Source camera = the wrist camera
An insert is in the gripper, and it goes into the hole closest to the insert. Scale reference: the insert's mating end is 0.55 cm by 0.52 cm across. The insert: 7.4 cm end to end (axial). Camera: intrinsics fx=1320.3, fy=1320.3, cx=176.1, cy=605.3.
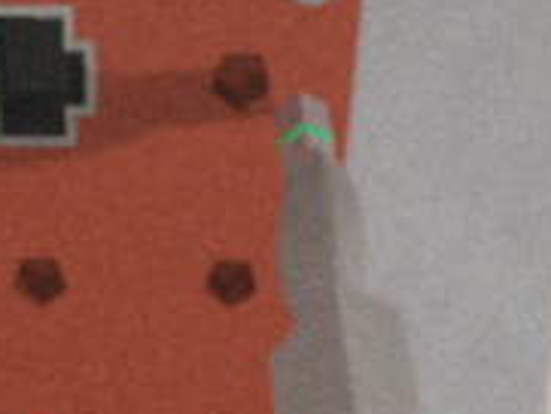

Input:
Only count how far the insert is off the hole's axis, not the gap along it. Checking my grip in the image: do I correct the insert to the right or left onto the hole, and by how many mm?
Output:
Left, 4.9 mm
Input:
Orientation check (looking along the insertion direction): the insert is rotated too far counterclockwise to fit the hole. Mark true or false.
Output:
False
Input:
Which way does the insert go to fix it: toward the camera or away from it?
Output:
Toward the camera, 4.1 mm.
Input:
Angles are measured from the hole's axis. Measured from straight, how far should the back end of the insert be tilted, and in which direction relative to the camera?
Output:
18°, toward the camera
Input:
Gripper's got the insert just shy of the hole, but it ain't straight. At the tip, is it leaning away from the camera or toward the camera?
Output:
Toward
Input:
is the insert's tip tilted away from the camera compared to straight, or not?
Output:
no
